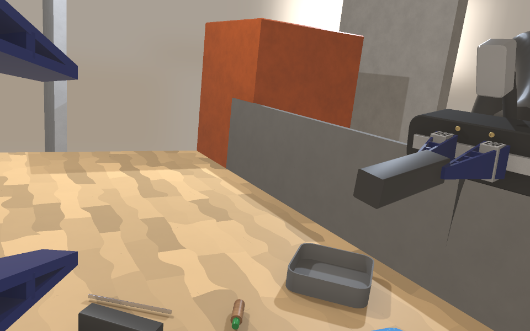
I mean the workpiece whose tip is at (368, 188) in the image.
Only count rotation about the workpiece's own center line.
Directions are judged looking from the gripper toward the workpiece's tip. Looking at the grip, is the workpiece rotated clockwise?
No
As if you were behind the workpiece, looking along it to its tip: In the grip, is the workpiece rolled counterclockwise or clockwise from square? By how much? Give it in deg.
7.2° counterclockwise
